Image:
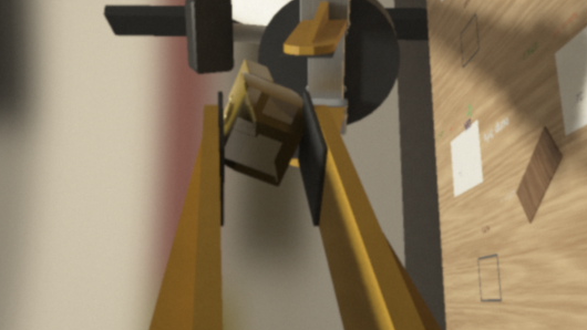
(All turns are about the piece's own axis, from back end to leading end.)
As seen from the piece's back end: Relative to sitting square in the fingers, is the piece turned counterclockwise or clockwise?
Clockwise

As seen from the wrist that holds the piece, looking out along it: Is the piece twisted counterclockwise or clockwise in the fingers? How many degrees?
Clockwise, 22°
